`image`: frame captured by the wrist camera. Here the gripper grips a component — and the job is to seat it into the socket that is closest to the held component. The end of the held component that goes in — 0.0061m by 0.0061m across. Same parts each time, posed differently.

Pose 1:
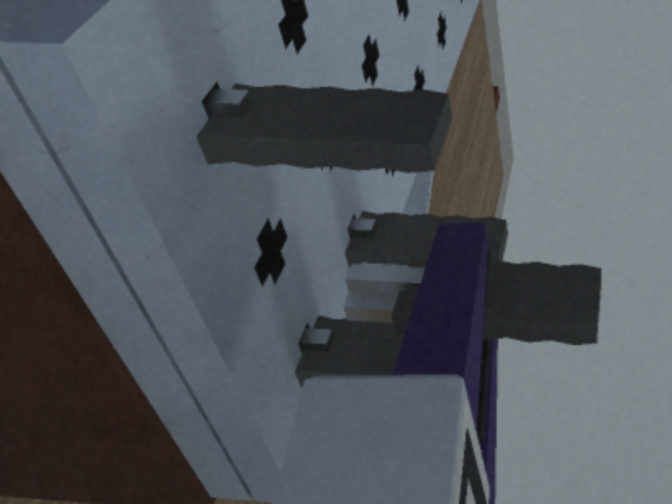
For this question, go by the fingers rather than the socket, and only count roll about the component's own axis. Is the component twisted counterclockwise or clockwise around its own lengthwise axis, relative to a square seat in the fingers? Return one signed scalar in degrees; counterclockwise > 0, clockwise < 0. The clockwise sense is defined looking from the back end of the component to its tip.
-6.2
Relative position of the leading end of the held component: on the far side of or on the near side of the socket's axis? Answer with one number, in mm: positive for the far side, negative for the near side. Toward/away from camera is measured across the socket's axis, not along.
1.3
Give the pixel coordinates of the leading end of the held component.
(353, 290)
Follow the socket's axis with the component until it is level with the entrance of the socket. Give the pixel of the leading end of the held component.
(273, 286)

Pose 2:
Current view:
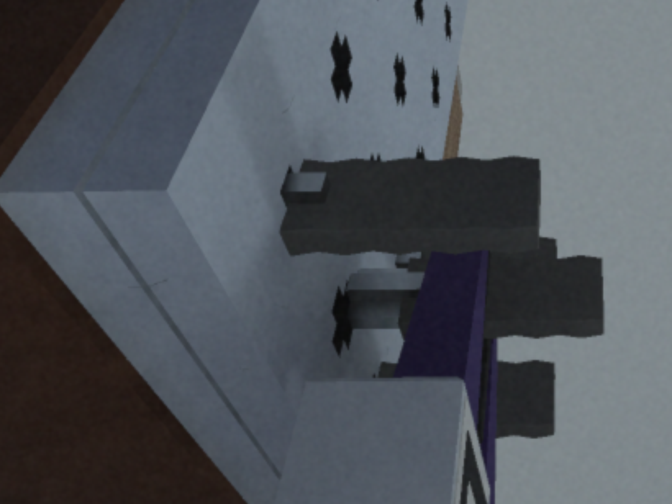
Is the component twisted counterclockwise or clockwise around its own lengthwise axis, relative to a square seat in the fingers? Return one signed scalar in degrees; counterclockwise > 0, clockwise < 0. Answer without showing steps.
0.0
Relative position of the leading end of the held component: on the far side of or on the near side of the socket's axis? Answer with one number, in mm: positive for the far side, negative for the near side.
2.9
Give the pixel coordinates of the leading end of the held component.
(354, 298)
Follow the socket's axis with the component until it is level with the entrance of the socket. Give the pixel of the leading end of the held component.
(352, 298)

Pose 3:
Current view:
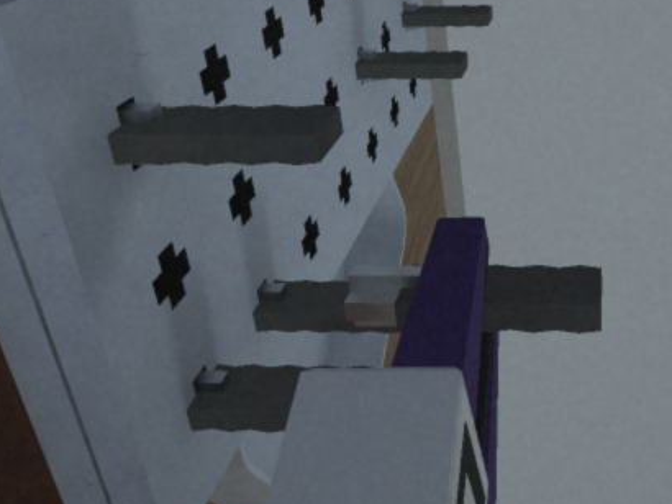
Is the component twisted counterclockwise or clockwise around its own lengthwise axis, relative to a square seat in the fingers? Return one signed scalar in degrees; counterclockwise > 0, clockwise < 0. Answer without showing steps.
-24.8
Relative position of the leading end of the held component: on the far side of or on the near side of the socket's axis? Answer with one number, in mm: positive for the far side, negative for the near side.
-3.9
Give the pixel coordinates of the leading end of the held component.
(353, 295)
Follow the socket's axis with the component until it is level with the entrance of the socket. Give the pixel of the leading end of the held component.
(150, 293)

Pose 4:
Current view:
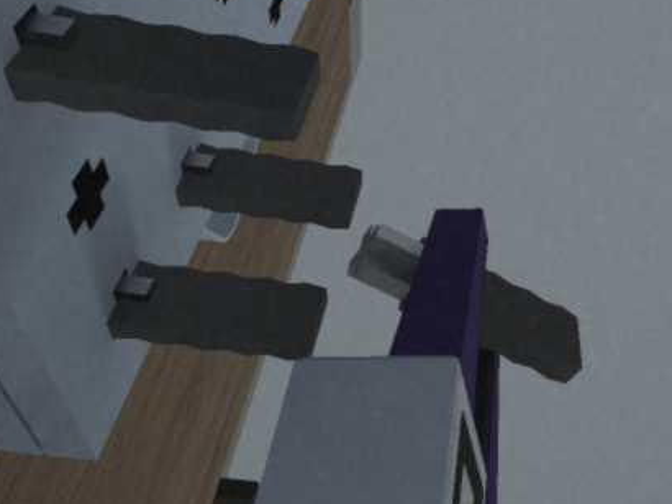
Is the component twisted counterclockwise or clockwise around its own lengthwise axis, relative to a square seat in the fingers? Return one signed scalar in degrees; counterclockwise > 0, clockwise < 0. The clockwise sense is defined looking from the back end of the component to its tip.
-15.2
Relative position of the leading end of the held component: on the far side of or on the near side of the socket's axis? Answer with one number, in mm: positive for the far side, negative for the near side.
2.0
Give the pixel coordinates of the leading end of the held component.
(363, 248)
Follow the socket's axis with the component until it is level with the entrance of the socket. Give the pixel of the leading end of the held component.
(95, 210)

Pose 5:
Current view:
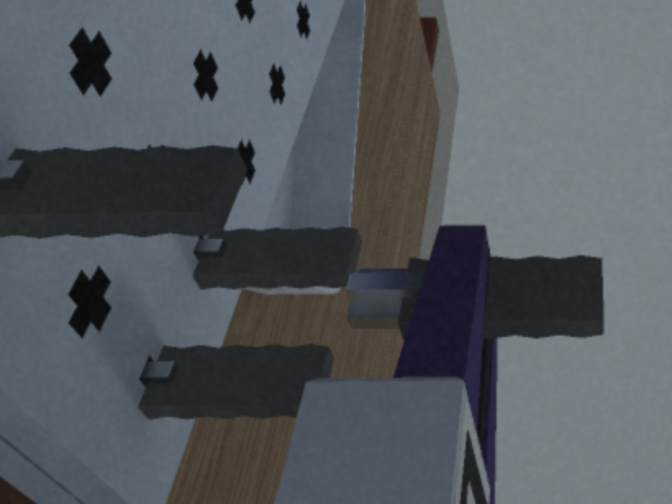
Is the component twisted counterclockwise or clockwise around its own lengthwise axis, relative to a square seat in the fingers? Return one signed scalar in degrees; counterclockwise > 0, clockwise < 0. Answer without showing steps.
0.0
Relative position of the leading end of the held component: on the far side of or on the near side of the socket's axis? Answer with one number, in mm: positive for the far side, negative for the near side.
0.0
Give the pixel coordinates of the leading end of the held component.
(354, 298)
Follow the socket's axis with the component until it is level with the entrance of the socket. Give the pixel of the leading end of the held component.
(90, 301)

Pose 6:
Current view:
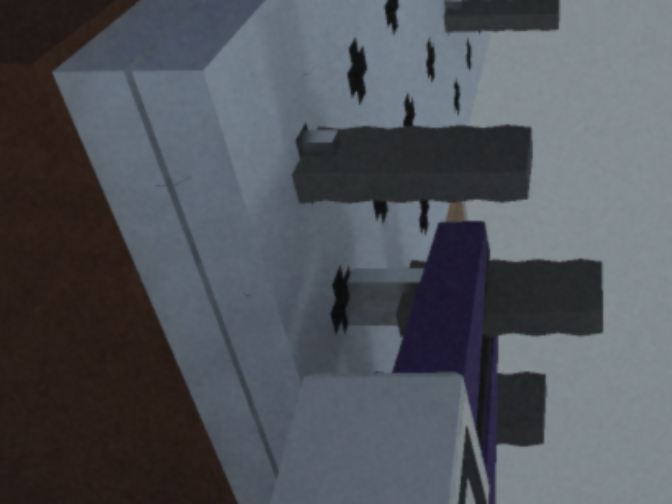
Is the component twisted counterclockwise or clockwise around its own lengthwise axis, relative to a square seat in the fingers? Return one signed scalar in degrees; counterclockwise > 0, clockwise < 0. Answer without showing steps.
-12.1
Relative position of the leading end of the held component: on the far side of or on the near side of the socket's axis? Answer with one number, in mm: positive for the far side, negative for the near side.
-0.2
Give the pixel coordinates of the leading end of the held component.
(354, 297)
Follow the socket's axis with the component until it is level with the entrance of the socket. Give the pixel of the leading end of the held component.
(342, 297)

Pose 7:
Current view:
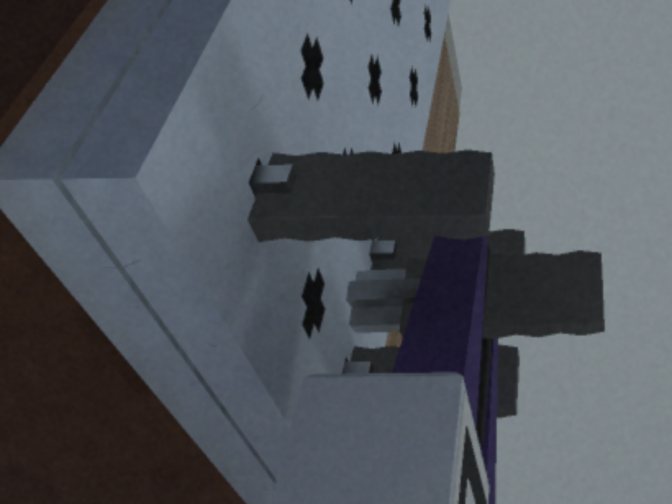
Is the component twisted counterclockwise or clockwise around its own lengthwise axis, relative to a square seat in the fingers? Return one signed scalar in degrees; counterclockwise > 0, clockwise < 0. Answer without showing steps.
12.1
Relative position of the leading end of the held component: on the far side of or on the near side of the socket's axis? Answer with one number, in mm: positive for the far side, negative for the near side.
-1.4
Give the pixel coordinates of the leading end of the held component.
(355, 301)
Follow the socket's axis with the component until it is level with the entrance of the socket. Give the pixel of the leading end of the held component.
(309, 302)

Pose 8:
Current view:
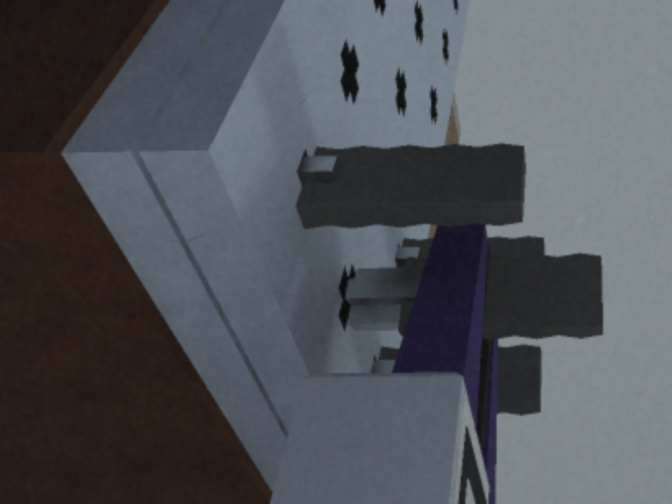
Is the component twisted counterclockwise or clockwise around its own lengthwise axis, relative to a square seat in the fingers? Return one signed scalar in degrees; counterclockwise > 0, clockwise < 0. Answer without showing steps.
12.6
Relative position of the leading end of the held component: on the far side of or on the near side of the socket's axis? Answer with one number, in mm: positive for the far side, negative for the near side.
-4.7
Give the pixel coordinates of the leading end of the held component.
(354, 299)
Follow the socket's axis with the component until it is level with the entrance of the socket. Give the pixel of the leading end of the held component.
(335, 299)
